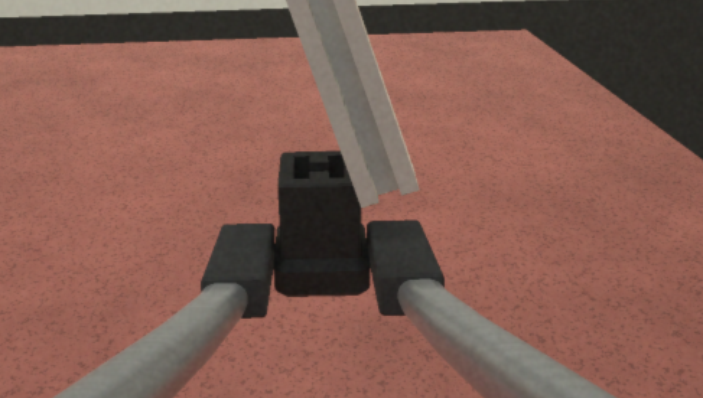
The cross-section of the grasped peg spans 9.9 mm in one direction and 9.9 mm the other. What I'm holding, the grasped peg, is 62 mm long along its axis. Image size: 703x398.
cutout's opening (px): [319, 166]
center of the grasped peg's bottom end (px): [388, 188]
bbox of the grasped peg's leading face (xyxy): [360, 169, 419, 208]
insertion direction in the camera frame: [0.03, 0.95, 0.30]
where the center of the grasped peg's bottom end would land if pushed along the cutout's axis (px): [388, 203]

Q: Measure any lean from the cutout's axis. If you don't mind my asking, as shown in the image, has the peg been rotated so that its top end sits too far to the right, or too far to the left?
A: Its top end sits 18° too far to the left.

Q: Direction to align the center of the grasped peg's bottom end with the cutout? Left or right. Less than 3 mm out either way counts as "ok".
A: left

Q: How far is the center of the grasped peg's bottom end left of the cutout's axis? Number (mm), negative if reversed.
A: -12.5

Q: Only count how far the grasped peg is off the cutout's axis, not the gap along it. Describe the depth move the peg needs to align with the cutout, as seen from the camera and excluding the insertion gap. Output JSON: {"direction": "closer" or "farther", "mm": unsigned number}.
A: {"direction": "farther", "mm": 14.6}

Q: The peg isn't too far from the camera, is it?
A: No, it isn't.

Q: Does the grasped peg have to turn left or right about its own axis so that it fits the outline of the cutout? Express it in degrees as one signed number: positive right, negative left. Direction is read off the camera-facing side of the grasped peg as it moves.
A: 2
